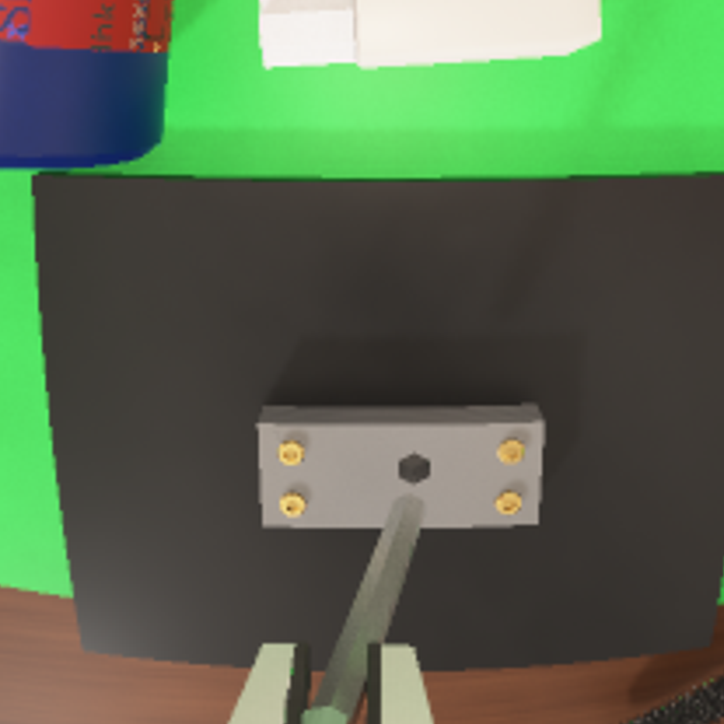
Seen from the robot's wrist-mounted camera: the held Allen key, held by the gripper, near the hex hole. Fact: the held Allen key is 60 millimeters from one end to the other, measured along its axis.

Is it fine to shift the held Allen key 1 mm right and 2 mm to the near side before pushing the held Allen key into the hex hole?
No. Tilt the held Allen key's rear end 11 degrees right, pivoting on its leading end. Then make that move, and guide it straight in.
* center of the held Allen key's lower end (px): (409, 506)
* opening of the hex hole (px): (414, 468)
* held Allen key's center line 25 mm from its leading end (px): (380, 589)
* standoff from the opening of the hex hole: 9 mm
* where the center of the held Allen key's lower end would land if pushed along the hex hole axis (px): (408, 481)
